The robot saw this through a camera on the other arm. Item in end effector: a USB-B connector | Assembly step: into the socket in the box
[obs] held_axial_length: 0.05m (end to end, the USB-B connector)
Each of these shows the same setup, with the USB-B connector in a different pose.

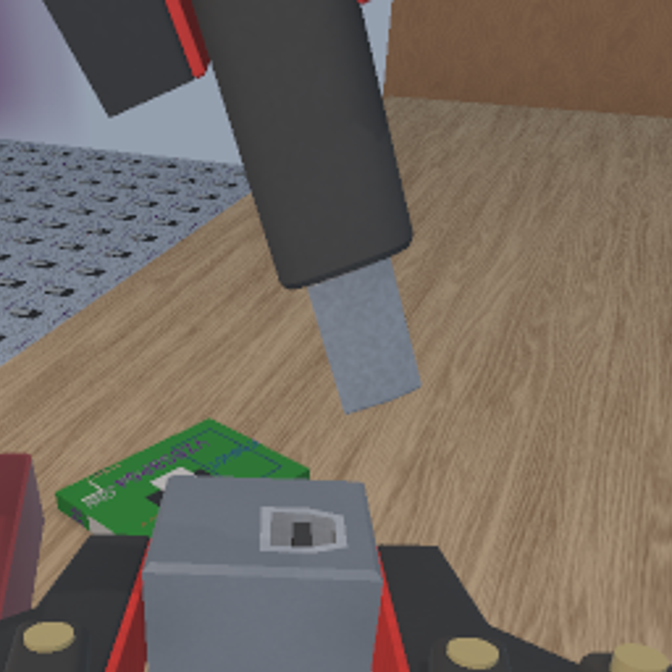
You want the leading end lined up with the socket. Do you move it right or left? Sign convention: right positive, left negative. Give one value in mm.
-6.9
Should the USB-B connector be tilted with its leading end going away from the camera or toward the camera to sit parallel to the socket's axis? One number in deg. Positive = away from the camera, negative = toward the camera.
2

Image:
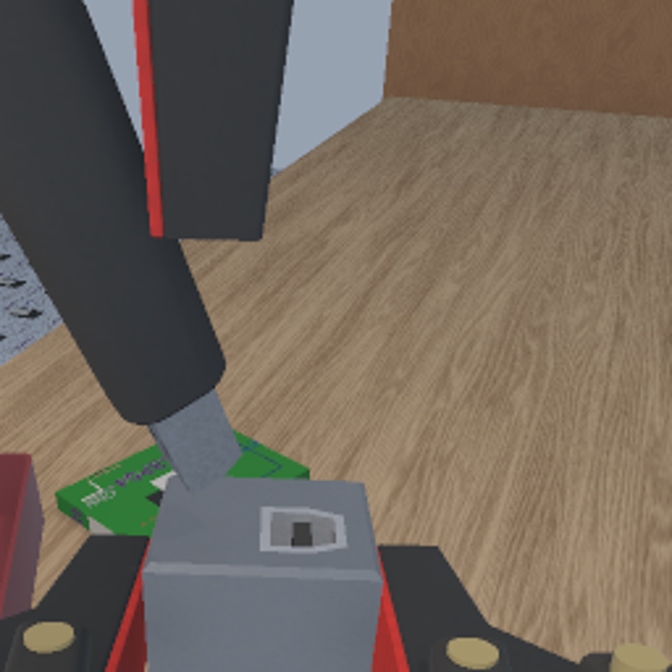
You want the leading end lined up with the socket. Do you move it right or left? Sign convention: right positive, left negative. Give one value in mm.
11.6
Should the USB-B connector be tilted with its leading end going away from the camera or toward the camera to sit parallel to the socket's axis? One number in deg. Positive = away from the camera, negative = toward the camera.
-23

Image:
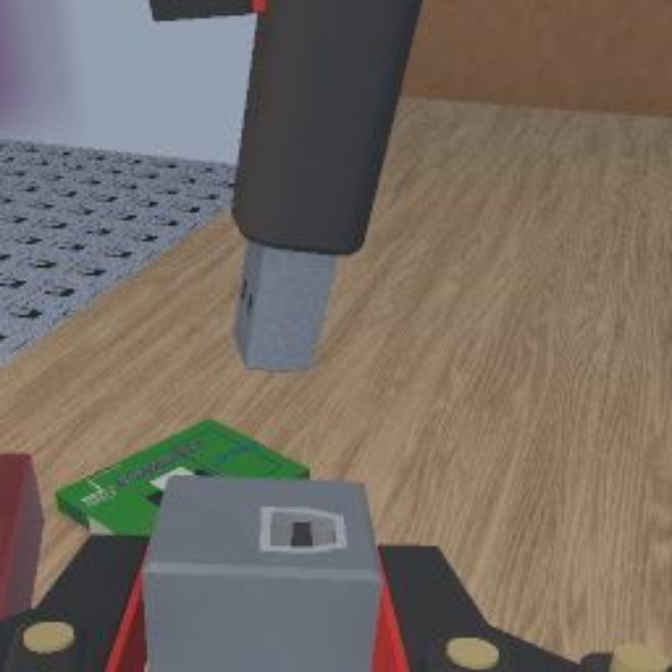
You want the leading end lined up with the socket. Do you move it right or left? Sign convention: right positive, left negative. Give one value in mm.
4.3
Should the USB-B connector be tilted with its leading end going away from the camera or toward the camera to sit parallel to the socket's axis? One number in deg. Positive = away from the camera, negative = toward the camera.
-6

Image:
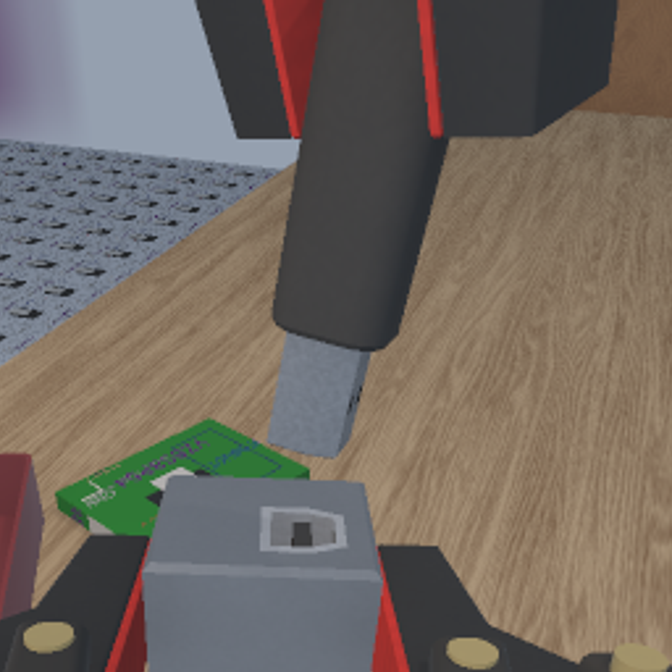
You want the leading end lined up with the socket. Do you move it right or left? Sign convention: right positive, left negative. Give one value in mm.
-0.1
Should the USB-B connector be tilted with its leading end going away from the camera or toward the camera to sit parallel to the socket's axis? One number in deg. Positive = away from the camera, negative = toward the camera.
-1

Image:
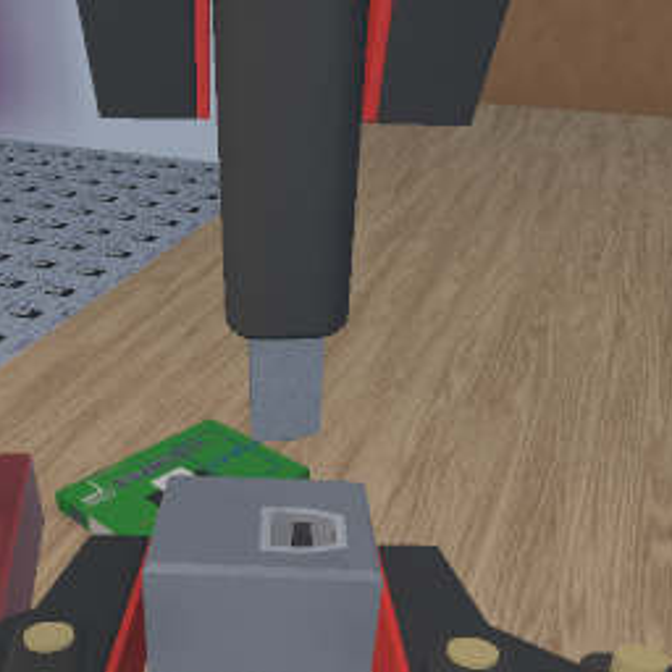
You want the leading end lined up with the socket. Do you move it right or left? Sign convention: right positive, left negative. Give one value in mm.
2.8
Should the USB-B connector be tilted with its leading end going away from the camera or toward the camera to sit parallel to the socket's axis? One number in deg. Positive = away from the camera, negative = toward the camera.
-10

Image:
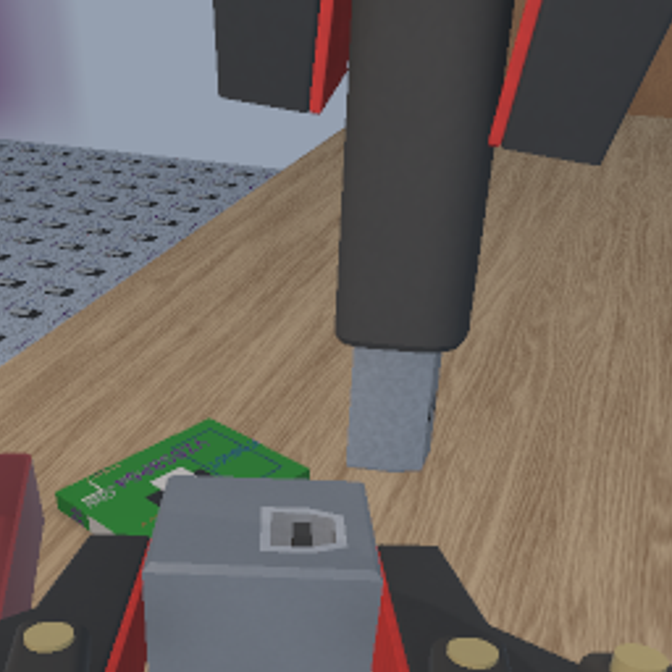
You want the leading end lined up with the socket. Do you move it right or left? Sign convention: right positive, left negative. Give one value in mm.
-8.6
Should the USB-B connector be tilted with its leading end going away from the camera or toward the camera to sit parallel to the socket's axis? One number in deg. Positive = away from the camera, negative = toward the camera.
3

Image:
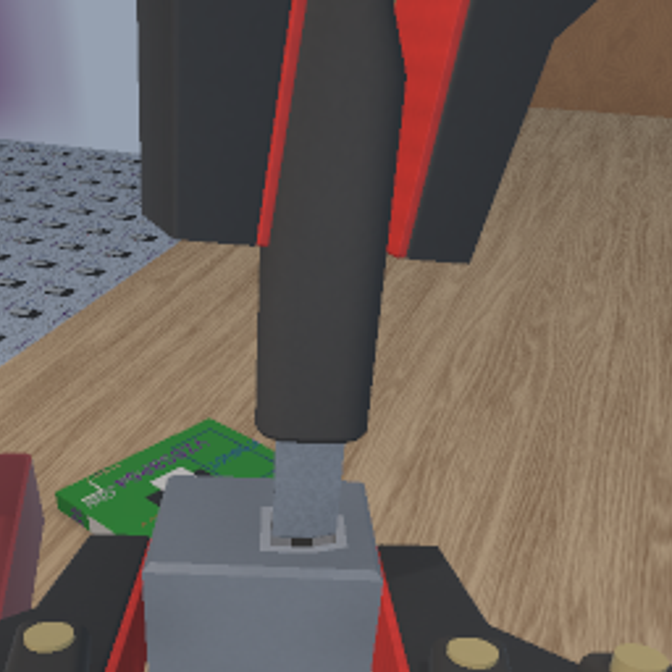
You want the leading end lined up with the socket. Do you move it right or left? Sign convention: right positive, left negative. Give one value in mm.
0.0
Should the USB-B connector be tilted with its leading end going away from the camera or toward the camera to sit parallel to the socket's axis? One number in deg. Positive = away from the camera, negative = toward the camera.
0

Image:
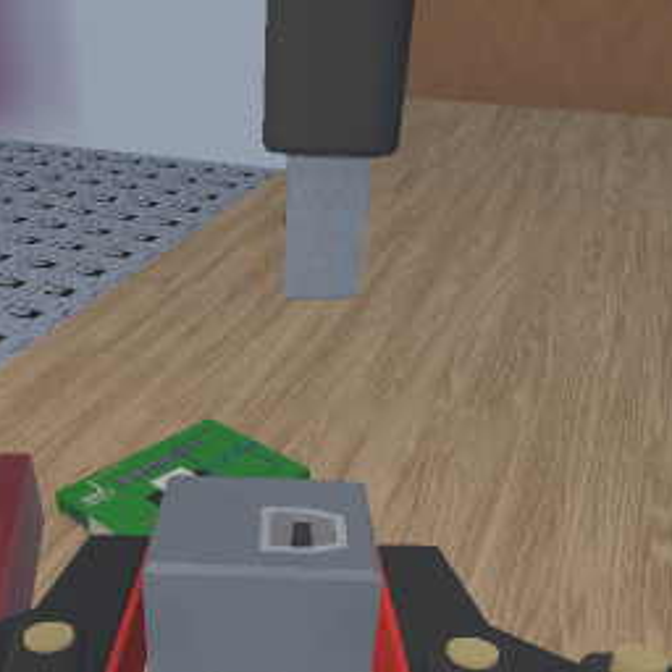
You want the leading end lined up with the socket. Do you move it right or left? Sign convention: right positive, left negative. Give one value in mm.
0.0
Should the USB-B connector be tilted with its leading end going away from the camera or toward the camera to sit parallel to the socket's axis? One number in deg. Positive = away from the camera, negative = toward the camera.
0
